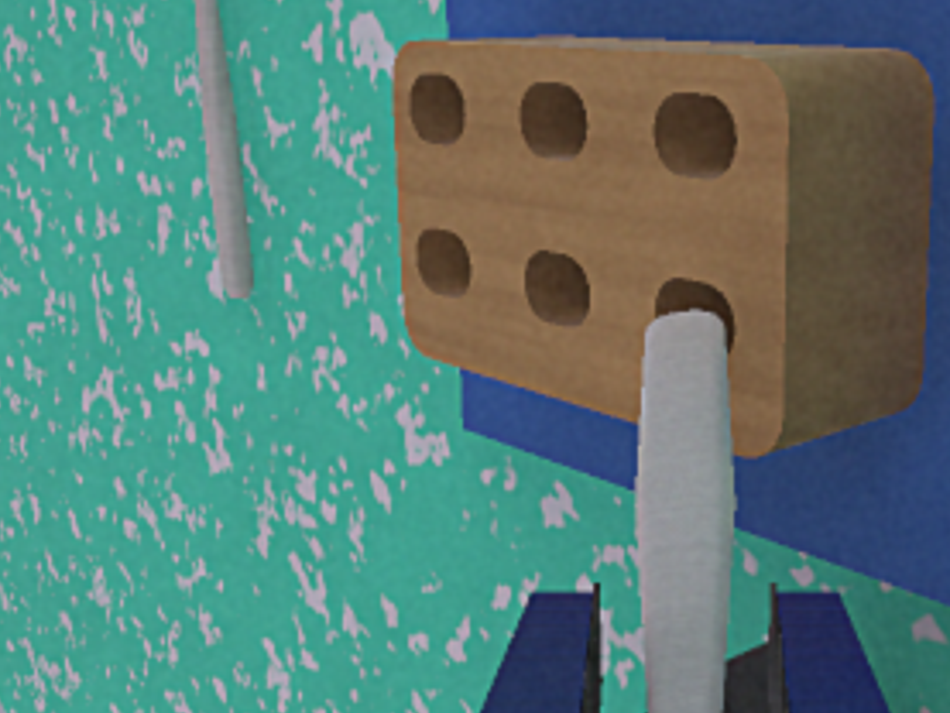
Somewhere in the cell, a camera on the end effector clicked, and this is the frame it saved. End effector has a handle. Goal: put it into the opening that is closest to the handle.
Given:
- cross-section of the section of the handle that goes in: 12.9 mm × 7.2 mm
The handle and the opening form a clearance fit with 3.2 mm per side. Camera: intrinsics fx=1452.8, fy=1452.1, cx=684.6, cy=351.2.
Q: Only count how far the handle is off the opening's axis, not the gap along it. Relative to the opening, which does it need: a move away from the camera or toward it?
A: away
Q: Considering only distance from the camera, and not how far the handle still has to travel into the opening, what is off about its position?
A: It is too close to the camera
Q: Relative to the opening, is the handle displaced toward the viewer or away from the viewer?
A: Toward the viewer
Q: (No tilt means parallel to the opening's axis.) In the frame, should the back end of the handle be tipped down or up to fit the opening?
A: up
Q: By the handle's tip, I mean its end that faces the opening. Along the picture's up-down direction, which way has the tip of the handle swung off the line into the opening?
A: Upward
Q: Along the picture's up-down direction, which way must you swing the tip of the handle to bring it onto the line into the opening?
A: Downward
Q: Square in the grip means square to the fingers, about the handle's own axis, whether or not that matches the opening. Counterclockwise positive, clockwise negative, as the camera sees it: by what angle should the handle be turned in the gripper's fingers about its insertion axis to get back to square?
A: -9°
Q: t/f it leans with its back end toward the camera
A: true
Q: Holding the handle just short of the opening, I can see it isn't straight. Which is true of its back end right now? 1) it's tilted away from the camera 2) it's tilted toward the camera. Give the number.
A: 2
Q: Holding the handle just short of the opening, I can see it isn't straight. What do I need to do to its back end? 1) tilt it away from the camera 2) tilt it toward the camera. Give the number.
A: 1
